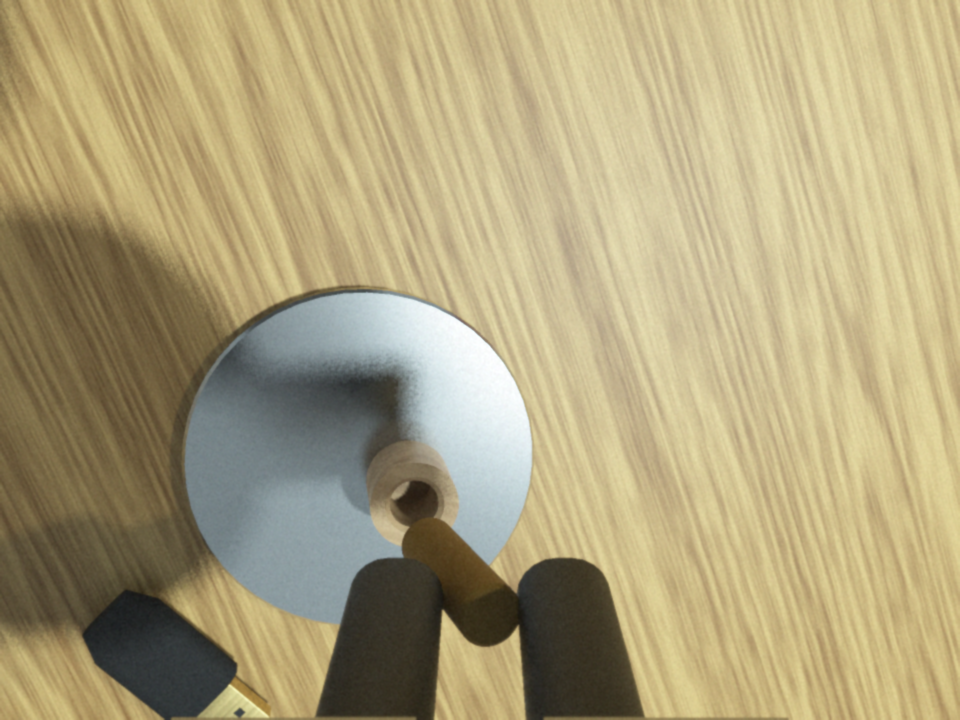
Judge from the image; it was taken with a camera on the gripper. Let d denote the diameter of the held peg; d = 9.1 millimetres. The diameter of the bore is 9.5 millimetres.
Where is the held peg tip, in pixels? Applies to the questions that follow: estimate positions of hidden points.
(427, 543)
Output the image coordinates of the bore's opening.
(414, 505)
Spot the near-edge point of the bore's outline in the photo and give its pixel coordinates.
(408, 483)
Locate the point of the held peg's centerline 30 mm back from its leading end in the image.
(486, 611)
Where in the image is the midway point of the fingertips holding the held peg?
(480, 595)
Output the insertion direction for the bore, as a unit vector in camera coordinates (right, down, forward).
[-0.16, -0.19, 0.97]
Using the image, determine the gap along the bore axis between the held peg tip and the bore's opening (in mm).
27.6 mm
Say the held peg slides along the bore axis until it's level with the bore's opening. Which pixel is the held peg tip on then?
(412, 490)
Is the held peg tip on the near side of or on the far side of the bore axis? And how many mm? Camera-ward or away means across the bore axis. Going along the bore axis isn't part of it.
Near side, 3.2 mm
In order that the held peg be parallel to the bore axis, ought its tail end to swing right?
No
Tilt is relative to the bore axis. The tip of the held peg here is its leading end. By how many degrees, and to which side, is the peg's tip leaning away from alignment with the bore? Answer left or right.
10 degrees, left
